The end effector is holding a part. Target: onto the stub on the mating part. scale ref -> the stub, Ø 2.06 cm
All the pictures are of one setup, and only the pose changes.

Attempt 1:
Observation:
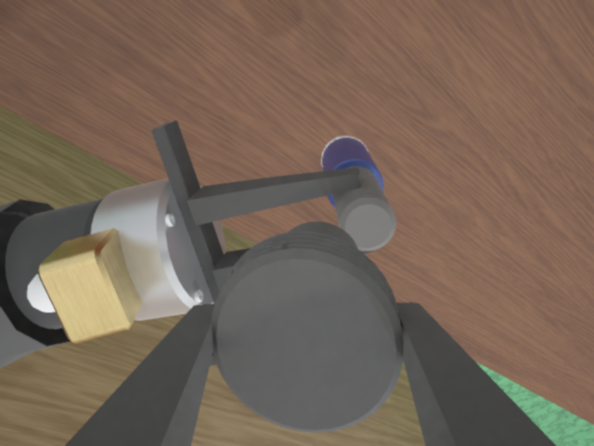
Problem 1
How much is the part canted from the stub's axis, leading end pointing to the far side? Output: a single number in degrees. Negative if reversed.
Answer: 1

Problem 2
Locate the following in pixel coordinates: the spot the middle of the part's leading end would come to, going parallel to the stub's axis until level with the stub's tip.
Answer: (314, 219)

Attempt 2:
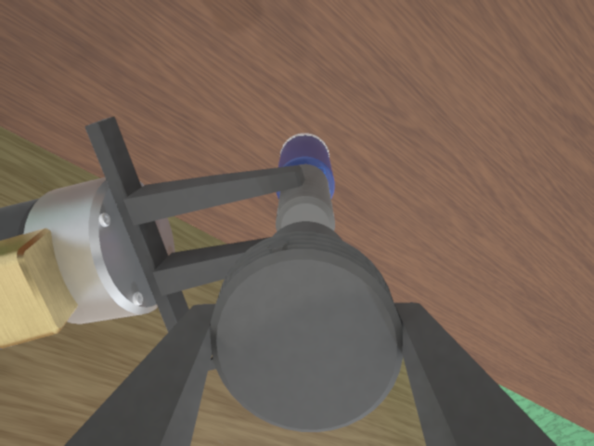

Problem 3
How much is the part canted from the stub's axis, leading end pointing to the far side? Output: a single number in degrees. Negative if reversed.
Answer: 0

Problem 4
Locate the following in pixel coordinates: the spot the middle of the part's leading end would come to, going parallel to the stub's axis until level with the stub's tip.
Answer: (305, 226)

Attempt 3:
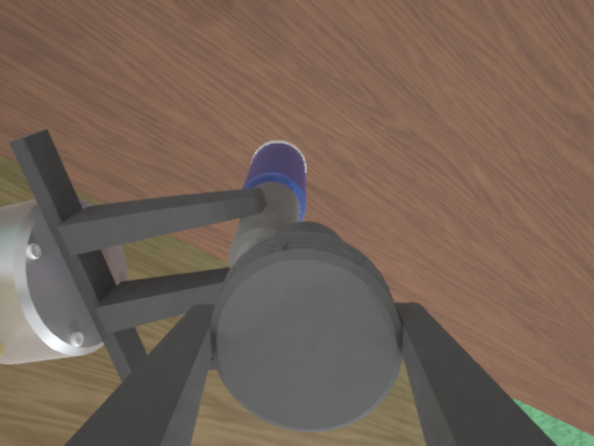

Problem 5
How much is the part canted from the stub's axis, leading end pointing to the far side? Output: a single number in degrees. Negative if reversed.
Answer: 1

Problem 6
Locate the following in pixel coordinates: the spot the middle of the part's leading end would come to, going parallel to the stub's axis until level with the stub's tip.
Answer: (305, 260)

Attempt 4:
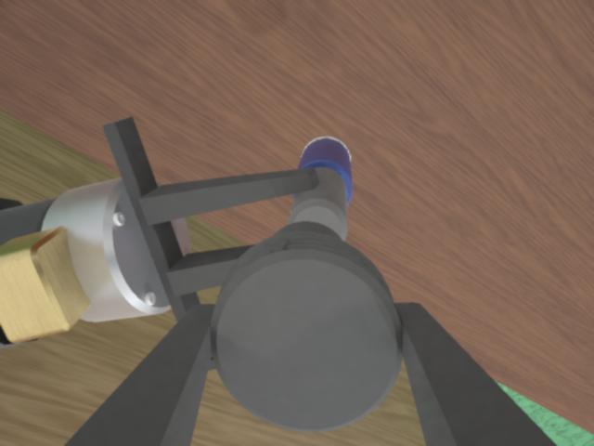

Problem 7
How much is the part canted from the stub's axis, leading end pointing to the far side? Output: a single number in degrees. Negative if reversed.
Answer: 0

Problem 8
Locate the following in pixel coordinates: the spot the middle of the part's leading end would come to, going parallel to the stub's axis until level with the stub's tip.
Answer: (310, 231)
